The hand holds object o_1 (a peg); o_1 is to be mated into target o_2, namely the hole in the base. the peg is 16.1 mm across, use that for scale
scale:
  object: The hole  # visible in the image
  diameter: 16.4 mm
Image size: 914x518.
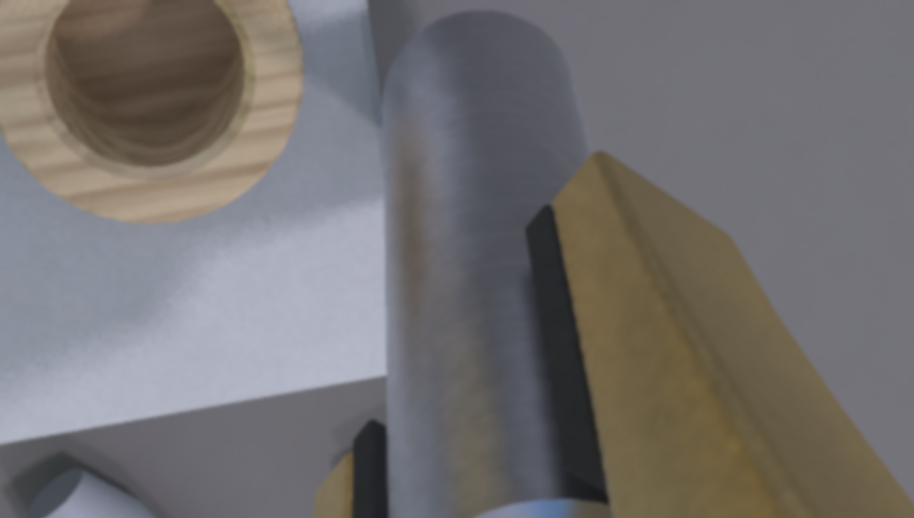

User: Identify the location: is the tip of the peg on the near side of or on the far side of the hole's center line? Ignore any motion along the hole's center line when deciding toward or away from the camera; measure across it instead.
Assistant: Far side
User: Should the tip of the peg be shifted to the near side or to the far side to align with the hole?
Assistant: Near side
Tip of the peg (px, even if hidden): [478, 98]
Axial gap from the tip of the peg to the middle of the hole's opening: 3 mm
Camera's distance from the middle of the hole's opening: 14.4 cm
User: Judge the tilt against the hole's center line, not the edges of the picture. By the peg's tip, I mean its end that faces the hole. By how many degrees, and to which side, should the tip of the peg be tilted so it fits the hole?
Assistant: 7° to the left
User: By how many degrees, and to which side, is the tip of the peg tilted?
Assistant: 7° to the right
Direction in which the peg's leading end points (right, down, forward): [-0.02, -0.57, 0.82]
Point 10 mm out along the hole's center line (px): [144, 110]
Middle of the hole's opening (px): [145, 75]
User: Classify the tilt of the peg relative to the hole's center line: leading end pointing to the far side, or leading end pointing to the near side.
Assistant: Near side
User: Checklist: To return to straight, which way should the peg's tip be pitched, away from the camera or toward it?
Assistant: The tip should be pitched 5° away from the camera.
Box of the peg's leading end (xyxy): [396, 19, 560, 174]
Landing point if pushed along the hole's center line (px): [473, 90]
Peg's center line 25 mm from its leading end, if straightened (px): [536, 200]
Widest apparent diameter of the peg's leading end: 165 px
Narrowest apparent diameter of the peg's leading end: 154 px
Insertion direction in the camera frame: [-0.13, -0.47, 0.87]
